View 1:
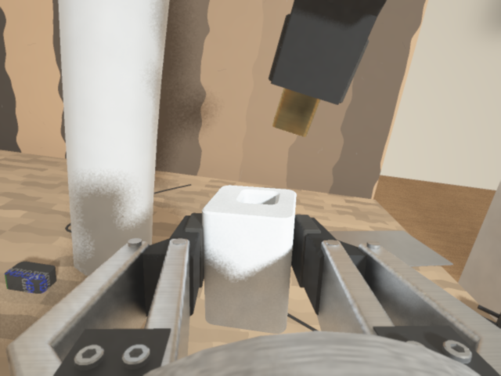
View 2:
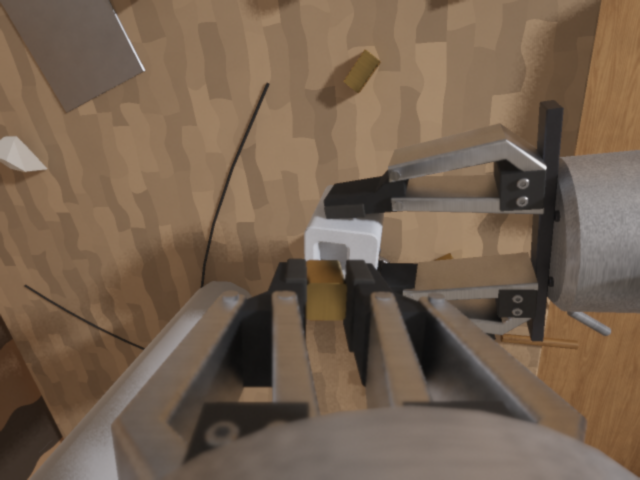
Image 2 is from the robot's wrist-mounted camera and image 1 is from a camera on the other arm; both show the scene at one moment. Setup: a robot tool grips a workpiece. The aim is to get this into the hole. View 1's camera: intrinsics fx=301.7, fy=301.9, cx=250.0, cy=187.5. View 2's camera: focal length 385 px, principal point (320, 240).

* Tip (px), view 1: (290, 125)
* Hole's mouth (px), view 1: (258, 196)
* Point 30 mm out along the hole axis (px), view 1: (260, 130)
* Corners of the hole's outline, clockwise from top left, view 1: (245, 190), (277, 192), (274, 203), (238, 201)
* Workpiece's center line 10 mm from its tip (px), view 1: (298, 103)
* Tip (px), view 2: (322, 276)
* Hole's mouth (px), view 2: (331, 257)
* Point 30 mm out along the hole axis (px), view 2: (319, 294)
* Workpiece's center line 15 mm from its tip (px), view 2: (324, 289)
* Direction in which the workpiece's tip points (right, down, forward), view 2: [-0.04, -0.27, 0.96]
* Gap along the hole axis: 33 mm
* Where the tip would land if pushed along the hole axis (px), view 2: (335, 237)
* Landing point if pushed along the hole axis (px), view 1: (285, 199)
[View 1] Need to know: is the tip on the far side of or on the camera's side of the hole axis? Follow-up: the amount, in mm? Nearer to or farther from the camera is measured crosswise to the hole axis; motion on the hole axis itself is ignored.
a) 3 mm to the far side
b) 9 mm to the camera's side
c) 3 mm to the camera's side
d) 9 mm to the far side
c
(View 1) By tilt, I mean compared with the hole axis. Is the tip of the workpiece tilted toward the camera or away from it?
away
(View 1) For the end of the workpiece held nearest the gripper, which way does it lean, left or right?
right
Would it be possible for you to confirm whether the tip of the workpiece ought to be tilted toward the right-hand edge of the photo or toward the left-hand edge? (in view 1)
It ought to be tilted toward the right-hand edge.
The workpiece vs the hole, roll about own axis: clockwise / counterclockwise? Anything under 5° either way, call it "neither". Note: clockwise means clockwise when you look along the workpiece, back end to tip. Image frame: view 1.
neither
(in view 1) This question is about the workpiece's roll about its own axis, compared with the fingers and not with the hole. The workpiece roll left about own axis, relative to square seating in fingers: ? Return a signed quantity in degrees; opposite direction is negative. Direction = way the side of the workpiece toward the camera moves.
0.0
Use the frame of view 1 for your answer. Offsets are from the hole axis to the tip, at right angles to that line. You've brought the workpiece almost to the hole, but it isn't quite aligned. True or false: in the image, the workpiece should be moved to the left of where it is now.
True
